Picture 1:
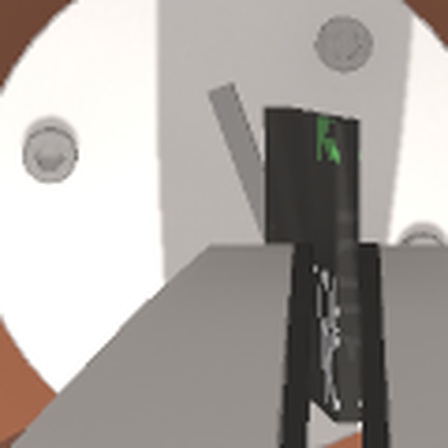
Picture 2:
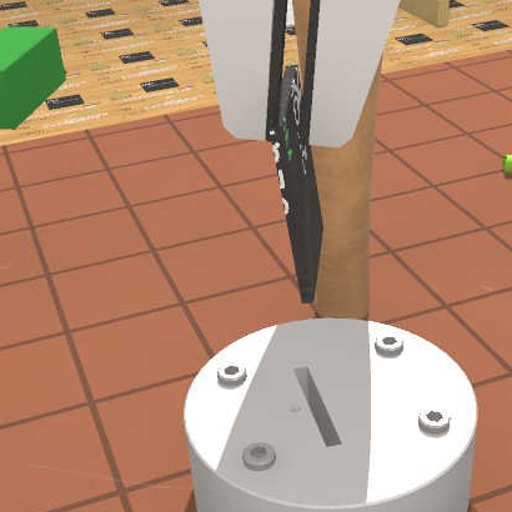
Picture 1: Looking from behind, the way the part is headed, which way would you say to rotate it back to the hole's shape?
Counterclockwise.
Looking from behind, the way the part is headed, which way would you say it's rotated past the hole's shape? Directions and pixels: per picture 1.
Clockwise.
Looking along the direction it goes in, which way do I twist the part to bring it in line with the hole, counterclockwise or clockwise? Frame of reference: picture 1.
Twist it 20° counterclockwise.
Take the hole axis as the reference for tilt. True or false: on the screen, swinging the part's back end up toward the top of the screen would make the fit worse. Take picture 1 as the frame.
True
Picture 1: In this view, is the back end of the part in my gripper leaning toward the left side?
No
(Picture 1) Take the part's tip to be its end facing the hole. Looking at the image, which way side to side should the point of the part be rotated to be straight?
Right
